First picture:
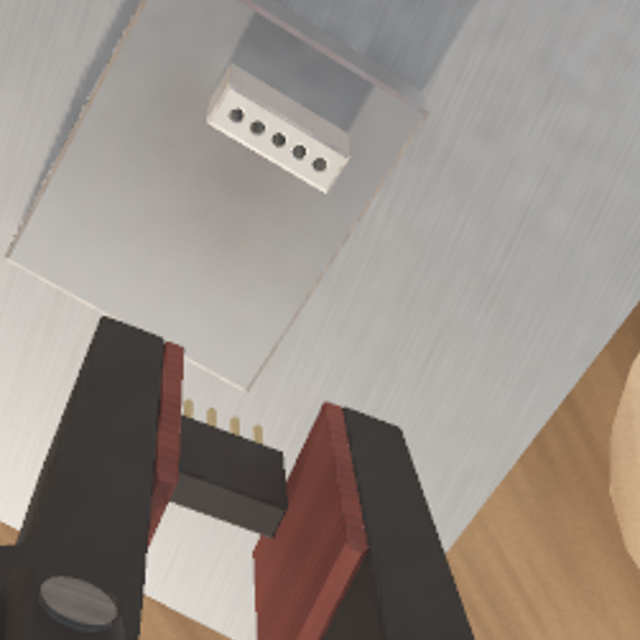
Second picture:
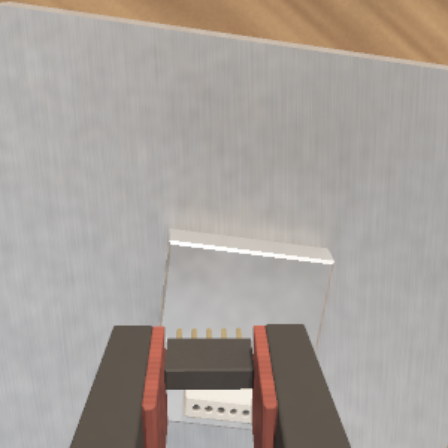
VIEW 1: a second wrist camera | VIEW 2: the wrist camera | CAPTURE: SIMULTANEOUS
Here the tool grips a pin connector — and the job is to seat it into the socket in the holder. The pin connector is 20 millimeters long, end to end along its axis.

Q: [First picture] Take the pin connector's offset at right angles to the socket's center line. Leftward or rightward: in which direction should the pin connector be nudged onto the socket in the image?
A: Rightward
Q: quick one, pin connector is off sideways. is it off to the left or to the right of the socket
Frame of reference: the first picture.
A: to the left
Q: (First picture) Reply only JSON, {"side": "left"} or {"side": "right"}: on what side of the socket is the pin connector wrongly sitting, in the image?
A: {"side": "left"}
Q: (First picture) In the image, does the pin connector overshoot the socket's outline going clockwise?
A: No.
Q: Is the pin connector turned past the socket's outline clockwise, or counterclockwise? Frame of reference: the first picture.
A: counterclockwise
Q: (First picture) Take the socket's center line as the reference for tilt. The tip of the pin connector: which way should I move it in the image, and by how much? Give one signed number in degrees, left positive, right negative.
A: -2.0°
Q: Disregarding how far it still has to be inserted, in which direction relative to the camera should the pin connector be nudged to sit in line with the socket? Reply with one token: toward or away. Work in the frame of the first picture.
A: toward
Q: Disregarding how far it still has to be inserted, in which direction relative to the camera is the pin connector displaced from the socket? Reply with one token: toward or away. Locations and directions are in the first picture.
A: away
